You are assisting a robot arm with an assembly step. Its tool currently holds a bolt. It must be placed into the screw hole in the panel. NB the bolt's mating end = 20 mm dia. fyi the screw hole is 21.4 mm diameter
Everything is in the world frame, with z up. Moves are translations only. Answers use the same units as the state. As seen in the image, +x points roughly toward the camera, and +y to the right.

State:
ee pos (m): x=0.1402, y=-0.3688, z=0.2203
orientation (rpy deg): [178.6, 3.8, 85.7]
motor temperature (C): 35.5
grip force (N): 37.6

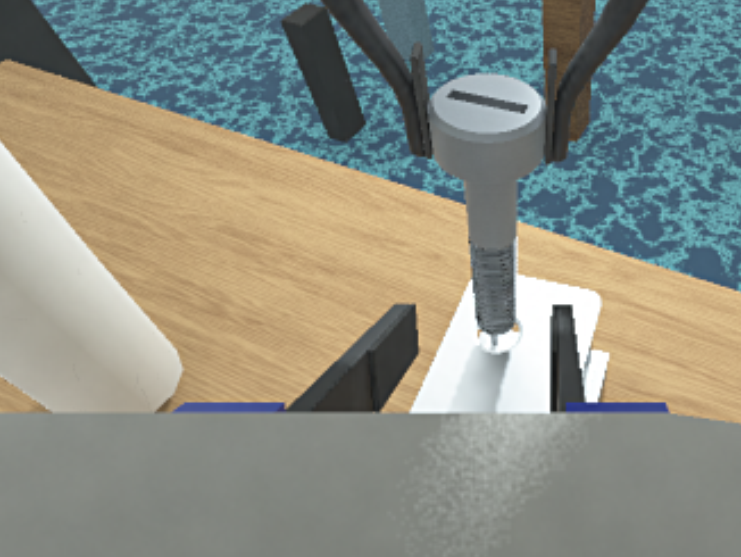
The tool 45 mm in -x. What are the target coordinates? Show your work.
Now at x=0.1402, y=-0.3688, z=0.2203
Move by x=-0.0450, y=0.0000, z=0.0000
x: 0.1402 - 0.0450 = 0.0952
y: -0.3688 + 0.0000 = -0.3688
z: 0.2203 + 0.0000 = 0.2203
Answer: x=0.0952, y=-0.3688, z=0.2203

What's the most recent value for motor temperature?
35.5 C
